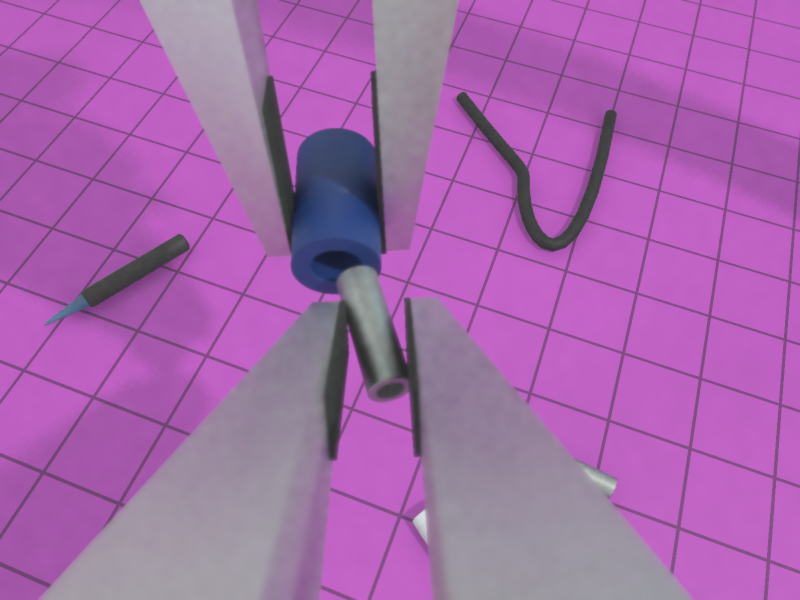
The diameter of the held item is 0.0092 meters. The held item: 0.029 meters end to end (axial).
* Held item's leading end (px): (357, 279)
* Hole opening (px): (336, 267)
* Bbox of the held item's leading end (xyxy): [336, 265, 377, 293]
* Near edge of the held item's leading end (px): (357, 266)
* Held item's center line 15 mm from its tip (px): (373, 334)
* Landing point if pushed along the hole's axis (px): (356, 266)
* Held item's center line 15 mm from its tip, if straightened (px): (357, 337)

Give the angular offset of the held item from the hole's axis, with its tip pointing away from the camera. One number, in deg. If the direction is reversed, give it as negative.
2

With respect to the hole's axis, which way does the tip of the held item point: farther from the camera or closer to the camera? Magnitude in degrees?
2 degrees farther

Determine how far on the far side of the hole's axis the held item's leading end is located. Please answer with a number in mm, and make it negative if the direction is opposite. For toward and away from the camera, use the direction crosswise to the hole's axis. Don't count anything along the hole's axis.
0

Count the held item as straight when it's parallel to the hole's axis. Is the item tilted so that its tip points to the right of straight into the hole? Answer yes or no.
no

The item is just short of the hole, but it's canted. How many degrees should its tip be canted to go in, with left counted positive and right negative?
-13°
